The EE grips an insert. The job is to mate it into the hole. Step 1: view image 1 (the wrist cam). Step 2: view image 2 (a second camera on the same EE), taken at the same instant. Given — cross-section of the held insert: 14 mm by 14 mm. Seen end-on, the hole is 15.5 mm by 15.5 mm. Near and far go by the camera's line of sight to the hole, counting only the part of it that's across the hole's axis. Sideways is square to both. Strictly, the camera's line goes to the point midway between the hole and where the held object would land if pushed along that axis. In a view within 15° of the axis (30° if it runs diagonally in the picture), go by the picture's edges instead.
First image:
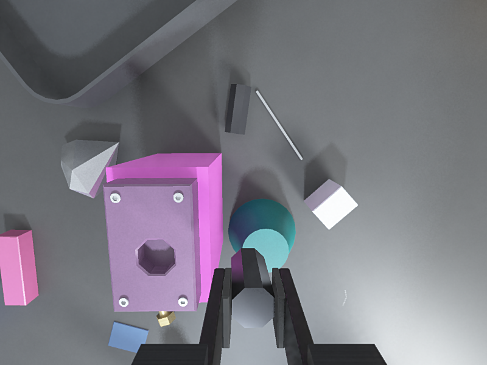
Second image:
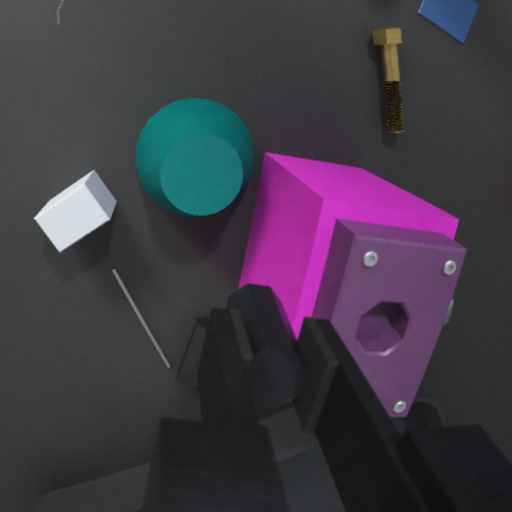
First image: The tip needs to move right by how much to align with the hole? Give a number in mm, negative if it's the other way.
-37.9
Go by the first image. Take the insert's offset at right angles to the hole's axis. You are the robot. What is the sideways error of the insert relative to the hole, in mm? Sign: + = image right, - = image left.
+37.9 mm
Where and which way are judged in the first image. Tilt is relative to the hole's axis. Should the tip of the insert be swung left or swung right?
It should be swung right.
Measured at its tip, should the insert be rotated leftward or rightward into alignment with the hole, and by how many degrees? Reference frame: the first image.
Rightward, 2.6°
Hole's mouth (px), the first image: [155, 257]
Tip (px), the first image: [247, 263]
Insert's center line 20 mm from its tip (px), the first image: [251, 288]
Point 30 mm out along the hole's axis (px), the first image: [129, 296]
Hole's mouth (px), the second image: [384, 329]
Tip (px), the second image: [253, 309]
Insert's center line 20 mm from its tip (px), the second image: [263, 348]
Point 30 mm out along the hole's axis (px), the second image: [431, 388]
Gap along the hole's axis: 0.5 mm
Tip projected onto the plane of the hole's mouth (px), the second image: [252, 308]
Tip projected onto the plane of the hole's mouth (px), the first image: [247, 263]
